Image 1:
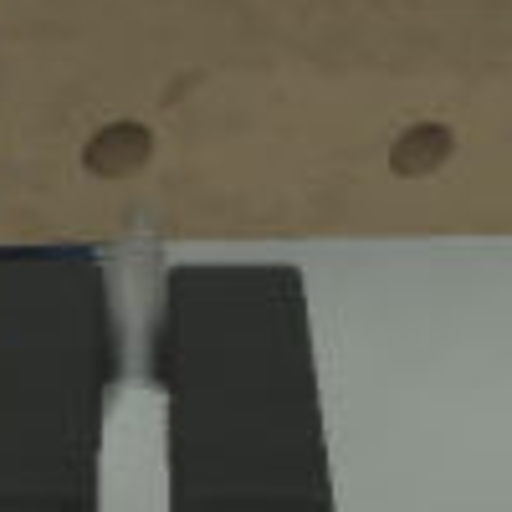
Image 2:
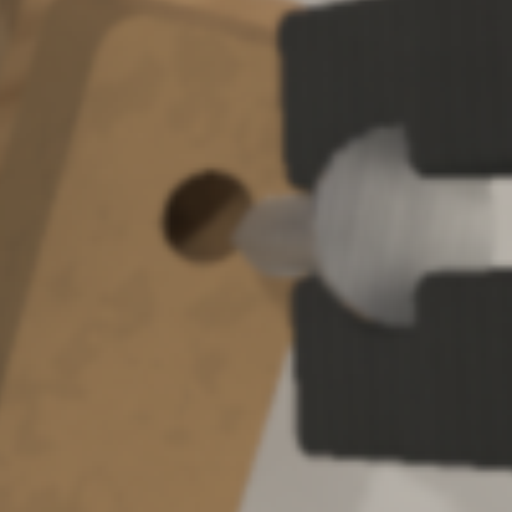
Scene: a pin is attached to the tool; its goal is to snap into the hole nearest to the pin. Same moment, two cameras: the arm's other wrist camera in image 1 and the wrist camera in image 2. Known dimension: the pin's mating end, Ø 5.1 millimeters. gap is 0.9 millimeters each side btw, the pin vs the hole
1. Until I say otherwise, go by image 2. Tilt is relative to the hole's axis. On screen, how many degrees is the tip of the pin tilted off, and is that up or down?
17°, down
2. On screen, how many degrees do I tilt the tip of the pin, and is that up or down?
17°, up
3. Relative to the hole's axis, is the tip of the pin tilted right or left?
Left
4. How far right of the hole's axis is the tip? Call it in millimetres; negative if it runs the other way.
-0.2
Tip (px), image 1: (136, 199)
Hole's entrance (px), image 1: (118, 150)
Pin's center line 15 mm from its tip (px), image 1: (135, 318)
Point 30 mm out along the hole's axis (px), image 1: (224, 384)
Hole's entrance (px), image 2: (208, 217)
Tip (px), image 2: (235, 239)
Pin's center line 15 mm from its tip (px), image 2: (319, 233)
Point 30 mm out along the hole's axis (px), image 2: (371, 352)
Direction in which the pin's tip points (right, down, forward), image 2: [-0.36, 0.02, 0.93]
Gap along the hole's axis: 6.5 mm
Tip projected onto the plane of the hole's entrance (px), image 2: (205, 214)
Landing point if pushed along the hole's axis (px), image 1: (116, 153)
